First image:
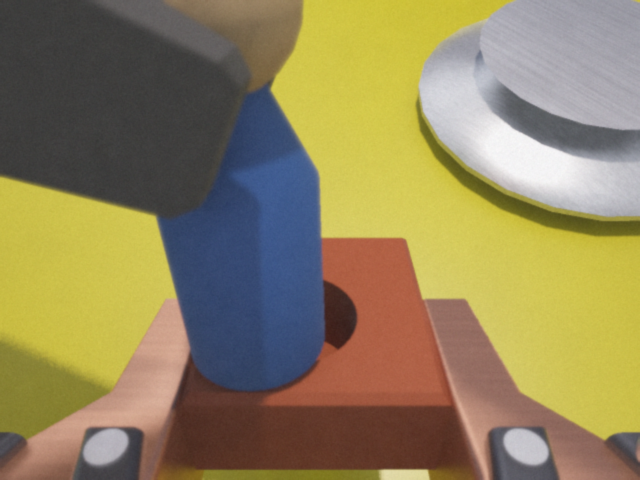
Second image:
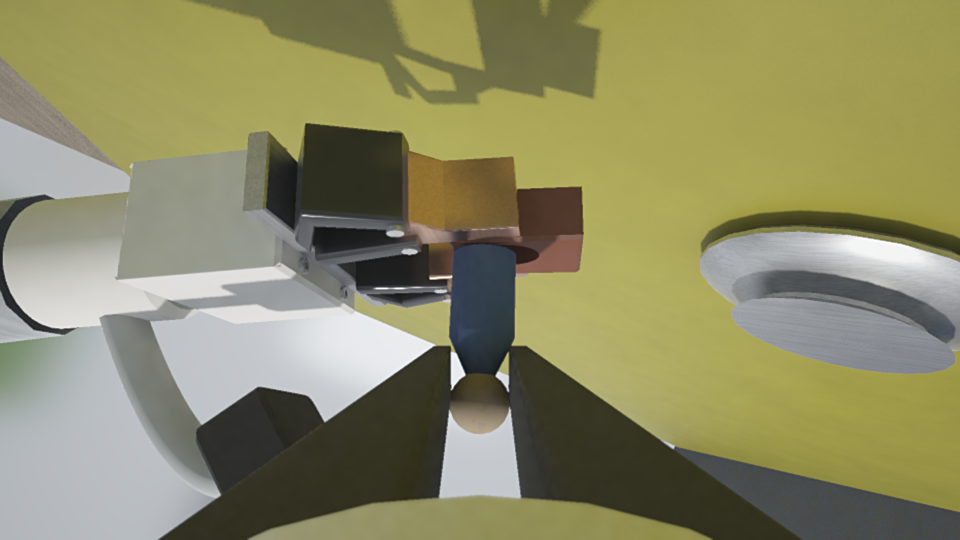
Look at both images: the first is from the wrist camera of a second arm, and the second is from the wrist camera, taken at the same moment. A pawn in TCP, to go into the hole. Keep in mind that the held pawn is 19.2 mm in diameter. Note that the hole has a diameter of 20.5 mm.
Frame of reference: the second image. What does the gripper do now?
Shift the pawn 7 mm right and 4 mm to the far side. Then guide it straight in.
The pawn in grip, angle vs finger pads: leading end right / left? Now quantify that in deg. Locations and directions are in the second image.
2.0 degrees right
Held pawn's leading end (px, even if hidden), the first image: [258, 339]
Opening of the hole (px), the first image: [291, 314]
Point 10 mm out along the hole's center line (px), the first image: [289, 263]
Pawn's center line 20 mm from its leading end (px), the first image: [242, 222]
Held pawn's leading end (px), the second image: [484, 254]
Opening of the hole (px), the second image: [506, 255]
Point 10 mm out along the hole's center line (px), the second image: [506, 286]
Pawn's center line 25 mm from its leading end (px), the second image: [481, 335]
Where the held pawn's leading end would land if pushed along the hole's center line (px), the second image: [484, 251]
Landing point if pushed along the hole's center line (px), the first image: [259, 343]
